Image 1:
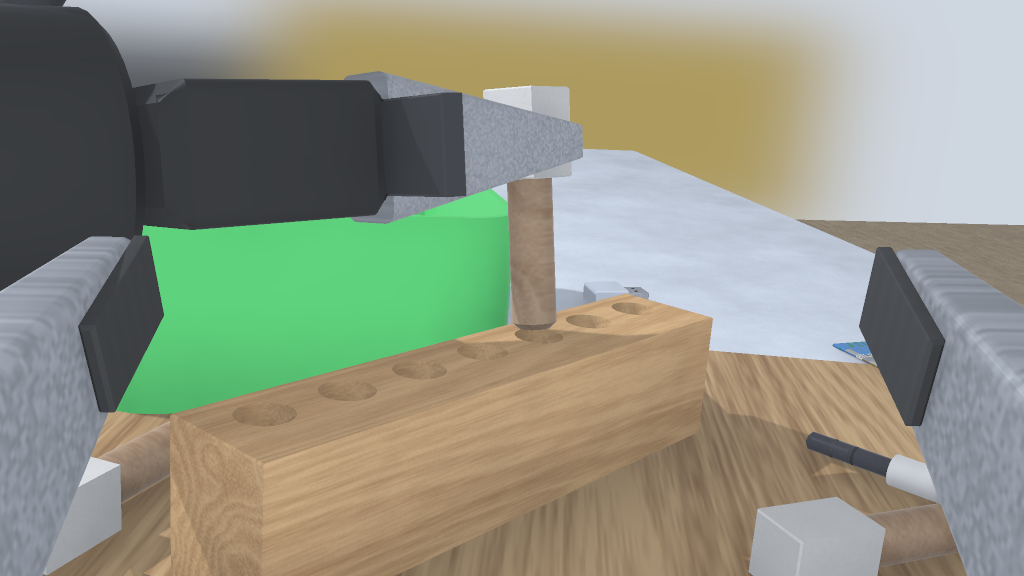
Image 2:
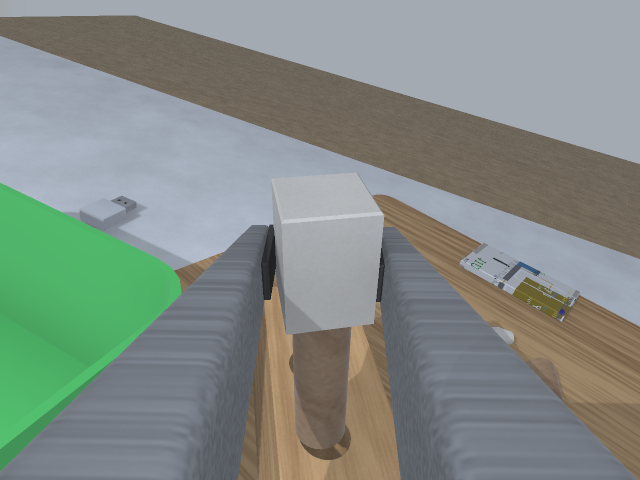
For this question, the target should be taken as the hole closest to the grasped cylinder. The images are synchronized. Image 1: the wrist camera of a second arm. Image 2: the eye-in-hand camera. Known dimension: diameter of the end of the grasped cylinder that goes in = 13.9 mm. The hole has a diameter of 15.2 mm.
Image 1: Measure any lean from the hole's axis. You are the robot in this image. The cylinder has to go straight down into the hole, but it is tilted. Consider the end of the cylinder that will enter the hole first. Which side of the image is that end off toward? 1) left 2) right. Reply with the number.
2

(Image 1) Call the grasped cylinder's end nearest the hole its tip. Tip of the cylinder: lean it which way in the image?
Left

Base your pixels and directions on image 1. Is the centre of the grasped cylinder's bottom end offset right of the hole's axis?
No

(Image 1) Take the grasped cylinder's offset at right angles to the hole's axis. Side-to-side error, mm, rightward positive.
-1.5 mm

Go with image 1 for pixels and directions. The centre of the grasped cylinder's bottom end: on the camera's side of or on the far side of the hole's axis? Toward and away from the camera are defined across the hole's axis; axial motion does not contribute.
Far side

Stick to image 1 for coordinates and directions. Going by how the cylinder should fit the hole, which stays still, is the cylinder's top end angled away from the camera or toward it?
The top end is angled 7 degrees away from the camera.
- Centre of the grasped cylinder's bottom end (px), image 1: (534, 327)
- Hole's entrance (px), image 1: (538, 335)
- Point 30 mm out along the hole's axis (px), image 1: (546, 242)
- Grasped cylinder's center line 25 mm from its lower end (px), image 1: (531, 248)
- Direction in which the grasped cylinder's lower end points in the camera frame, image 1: [0.04, 0.99, 0.12]
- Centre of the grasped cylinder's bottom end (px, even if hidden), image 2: (320, 430)
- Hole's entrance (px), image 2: (324, 434)
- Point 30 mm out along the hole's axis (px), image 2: (347, 362)
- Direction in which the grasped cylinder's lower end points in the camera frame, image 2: [-0.01, 0.85, 0.53]
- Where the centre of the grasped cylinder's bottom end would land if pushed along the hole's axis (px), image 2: (318, 435)
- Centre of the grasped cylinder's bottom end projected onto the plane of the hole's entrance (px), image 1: (534, 334)
